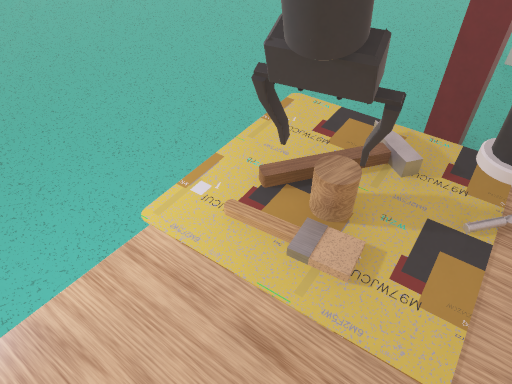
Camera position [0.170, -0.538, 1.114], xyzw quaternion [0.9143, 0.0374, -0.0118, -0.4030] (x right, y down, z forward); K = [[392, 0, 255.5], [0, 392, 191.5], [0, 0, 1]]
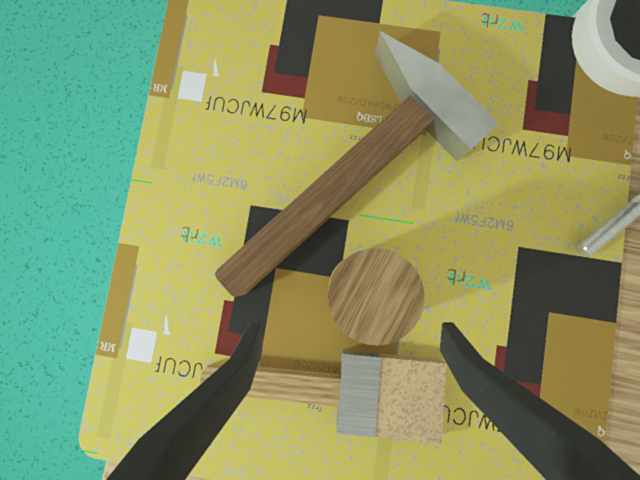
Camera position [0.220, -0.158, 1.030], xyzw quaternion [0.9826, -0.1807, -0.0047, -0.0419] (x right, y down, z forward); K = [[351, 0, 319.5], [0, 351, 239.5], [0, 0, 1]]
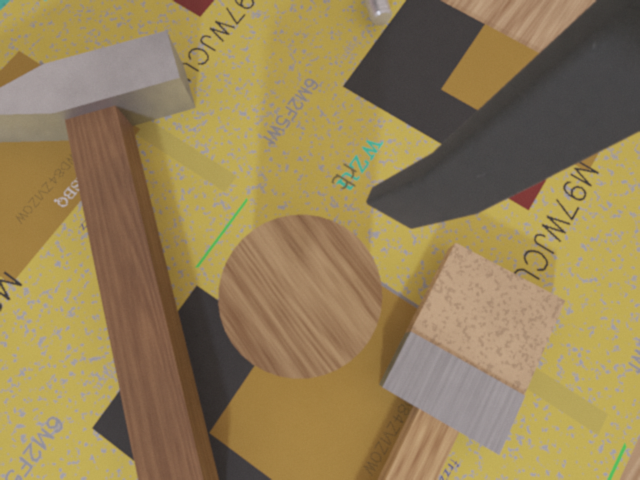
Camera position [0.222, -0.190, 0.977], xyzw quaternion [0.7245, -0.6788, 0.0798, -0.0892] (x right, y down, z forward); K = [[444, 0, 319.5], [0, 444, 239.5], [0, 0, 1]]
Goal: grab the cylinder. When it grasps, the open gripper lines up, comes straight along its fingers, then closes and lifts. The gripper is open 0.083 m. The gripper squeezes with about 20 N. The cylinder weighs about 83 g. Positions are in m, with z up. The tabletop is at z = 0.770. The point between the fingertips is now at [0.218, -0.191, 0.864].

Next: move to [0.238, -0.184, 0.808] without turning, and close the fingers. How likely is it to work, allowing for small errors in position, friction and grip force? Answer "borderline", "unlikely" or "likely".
likely

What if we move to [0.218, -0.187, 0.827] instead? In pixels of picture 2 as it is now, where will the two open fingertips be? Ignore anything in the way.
[271, 317] and [416, 316]

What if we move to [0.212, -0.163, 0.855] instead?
[235, 284] and [402, 283]
